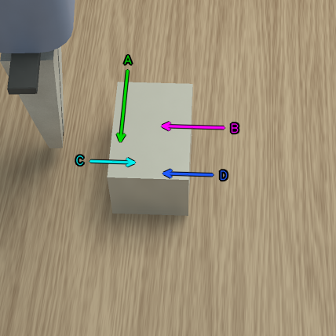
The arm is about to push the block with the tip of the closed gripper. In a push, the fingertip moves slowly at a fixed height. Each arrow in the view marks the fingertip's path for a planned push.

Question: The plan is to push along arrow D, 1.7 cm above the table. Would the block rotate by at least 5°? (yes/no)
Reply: yes
